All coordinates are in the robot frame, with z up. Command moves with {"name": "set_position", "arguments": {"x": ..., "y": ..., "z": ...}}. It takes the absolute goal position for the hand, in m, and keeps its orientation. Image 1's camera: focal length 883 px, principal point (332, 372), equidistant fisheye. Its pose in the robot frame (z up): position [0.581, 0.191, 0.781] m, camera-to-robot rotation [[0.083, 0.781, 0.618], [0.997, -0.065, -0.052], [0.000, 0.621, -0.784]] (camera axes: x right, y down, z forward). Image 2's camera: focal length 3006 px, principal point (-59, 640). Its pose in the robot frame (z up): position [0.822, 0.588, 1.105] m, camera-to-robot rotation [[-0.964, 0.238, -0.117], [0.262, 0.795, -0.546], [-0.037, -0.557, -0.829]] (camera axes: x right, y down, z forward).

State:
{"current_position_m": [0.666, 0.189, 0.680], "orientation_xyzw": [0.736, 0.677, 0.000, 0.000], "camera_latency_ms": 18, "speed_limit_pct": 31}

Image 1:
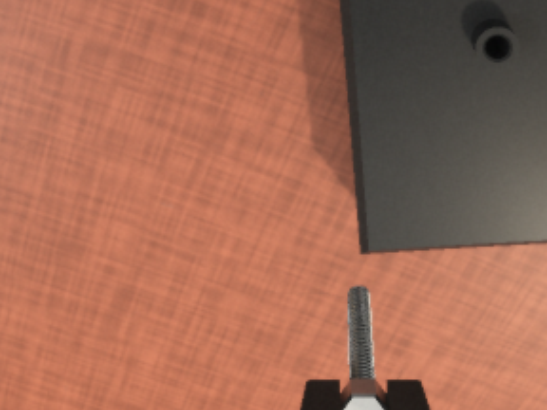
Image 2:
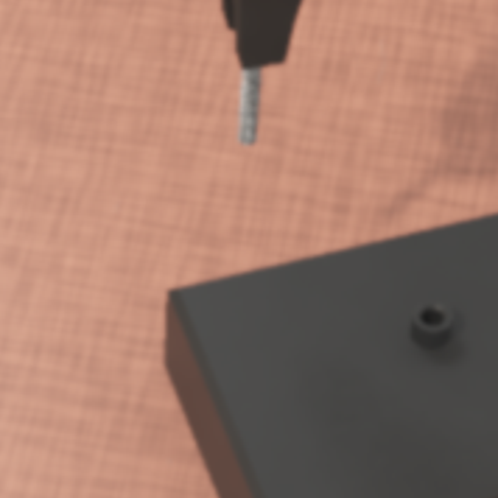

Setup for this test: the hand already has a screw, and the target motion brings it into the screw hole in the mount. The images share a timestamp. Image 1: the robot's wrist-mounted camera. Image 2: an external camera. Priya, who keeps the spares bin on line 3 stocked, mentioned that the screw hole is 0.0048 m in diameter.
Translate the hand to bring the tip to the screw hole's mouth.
{"name": "set_position", "arguments": {"x": 0.634, "y": 0.219, "z": 0.647}}
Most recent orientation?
[0.736, 0.677, 0.000, 0.000]
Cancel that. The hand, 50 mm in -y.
{"name": "set_position", "arguments": {"x": 0.666, "y": 0.139, "z": 0.680}}
